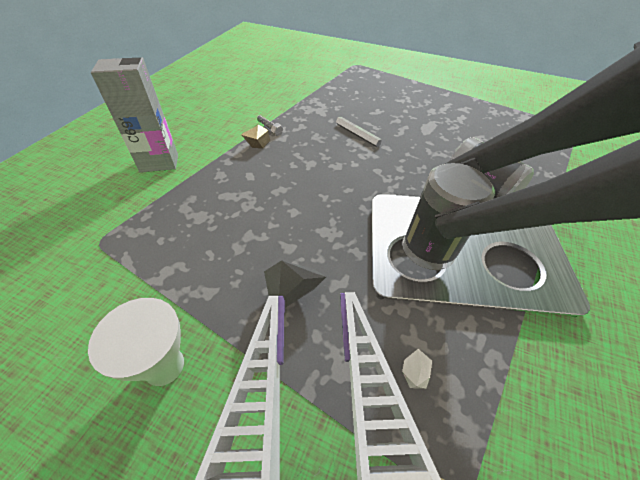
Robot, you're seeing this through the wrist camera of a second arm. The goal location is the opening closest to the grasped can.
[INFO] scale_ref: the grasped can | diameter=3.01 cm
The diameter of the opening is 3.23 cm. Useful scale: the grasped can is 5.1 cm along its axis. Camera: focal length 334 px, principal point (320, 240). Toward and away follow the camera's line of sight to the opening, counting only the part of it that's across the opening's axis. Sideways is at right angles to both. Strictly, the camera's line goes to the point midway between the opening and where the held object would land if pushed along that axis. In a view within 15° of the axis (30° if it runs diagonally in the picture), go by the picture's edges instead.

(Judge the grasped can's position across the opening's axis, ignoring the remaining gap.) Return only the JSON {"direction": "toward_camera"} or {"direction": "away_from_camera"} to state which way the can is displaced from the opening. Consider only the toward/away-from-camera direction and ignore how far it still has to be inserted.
{"direction": "toward_camera"}

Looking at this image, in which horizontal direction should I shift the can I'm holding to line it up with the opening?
To the left.

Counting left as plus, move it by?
4.6 mm

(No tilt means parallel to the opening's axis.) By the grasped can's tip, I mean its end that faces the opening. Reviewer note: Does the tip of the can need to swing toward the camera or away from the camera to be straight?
The tip needs to swing 1.9° away from the camera.

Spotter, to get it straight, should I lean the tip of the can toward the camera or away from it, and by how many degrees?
Away from the camera, 1.9°

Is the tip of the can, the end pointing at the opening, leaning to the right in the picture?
No

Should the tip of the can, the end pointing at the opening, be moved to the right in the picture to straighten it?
Yes

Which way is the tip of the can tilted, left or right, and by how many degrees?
Left, 2.4 degrees
